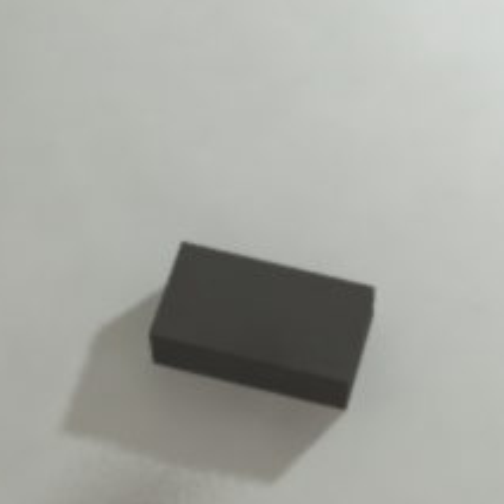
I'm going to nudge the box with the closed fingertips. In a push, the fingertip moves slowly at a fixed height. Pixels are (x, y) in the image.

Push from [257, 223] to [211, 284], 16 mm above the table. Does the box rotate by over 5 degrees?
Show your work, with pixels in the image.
In the image, it goes mostly down.
The center of mass is at [263, 325]. Projected to the push's height, it's at [263, 320].
The push's line passes left of the center of mass.
Pushing down, left of the center of mass, turns it counterclockwise.
Answer: Yes.
